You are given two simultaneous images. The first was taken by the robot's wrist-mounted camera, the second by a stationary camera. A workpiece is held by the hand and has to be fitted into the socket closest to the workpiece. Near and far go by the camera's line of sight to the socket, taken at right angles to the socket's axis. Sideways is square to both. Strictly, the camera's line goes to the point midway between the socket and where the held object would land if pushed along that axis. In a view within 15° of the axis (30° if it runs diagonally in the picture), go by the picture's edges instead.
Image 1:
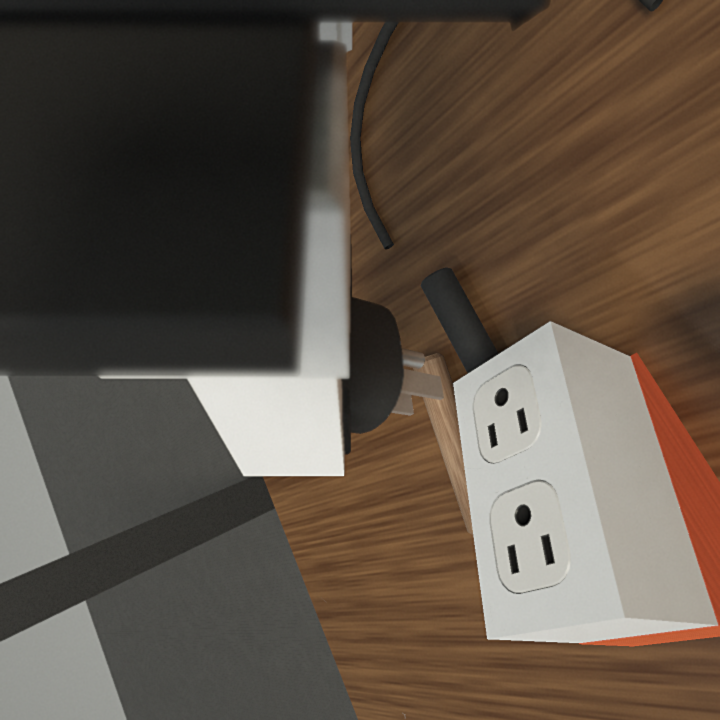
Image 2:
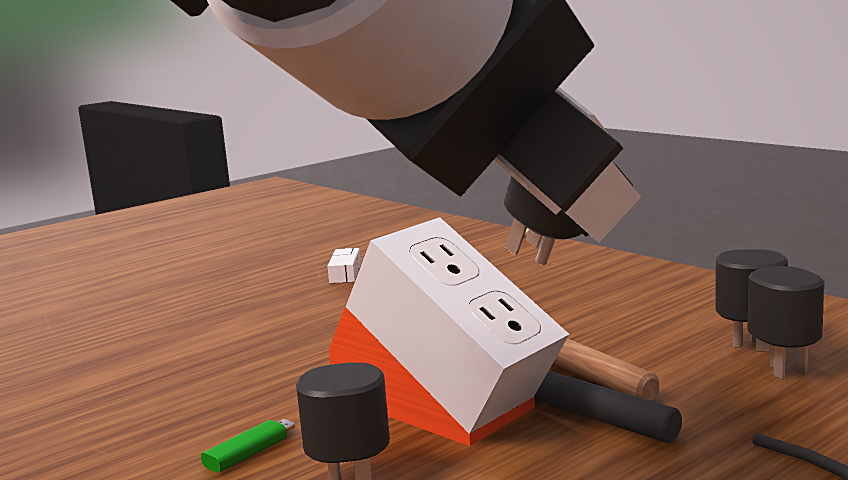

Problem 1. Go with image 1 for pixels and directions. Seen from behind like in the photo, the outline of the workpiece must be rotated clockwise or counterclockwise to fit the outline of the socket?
counterclockwise
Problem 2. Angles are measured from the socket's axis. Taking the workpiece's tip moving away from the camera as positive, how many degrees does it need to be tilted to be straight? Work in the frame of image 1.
-4°
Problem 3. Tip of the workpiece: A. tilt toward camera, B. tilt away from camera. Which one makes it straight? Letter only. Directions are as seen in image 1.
A
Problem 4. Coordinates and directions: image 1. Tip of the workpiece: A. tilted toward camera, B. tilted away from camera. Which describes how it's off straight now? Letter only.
B
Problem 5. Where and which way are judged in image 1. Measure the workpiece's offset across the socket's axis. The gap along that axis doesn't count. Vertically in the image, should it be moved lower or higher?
Lower
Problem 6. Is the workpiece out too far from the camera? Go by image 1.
No
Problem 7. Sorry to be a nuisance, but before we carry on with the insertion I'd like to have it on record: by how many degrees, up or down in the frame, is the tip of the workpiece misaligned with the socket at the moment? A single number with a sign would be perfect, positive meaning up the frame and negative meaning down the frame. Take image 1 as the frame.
+5°
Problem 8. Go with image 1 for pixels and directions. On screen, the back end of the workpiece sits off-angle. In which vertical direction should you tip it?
Up
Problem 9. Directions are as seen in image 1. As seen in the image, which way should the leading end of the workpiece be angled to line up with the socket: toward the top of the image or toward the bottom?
bottom
